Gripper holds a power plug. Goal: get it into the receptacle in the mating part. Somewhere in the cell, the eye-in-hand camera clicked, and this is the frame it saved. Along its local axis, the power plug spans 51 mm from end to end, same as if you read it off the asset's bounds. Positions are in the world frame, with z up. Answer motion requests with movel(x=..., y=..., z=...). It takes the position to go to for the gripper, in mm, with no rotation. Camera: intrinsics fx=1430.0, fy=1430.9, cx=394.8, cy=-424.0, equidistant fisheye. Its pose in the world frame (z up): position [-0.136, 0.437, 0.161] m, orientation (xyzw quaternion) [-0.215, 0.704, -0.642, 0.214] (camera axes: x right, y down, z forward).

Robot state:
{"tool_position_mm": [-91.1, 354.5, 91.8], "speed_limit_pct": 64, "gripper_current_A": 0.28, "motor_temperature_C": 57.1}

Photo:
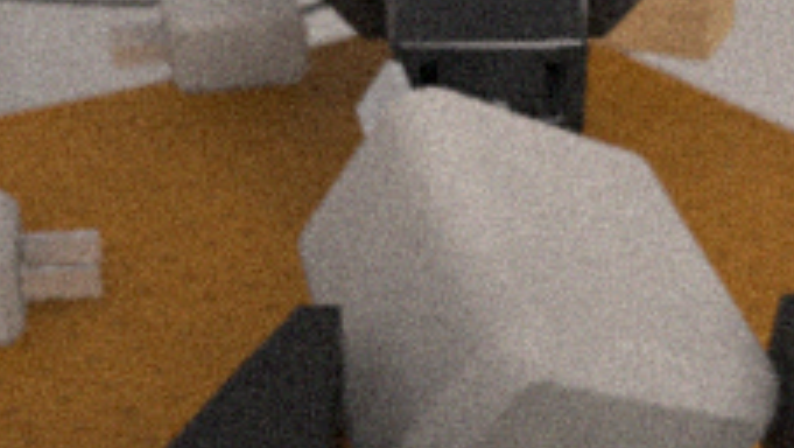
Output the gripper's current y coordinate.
354.5 mm
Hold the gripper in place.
movel(x=-91.1, y=354.5, z=91.8)
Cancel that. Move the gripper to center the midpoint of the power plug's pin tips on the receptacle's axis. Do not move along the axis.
movel(x=-96.1, y=351.3, z=91.8)
